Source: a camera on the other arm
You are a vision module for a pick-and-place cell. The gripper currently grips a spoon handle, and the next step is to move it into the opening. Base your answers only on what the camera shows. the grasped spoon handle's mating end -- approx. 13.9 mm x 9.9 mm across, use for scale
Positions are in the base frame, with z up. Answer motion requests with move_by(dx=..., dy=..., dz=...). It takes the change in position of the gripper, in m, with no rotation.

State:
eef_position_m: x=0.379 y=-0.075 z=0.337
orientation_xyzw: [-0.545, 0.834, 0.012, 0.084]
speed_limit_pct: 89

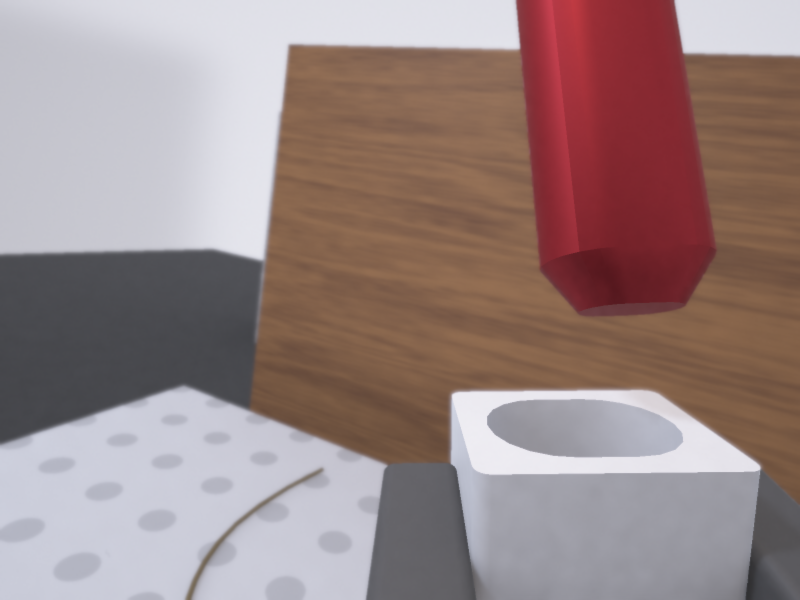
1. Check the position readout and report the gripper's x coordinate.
0.379 m
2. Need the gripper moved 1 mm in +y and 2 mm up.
move_by(dx=0.000, dy=0.001, dz=0.002)
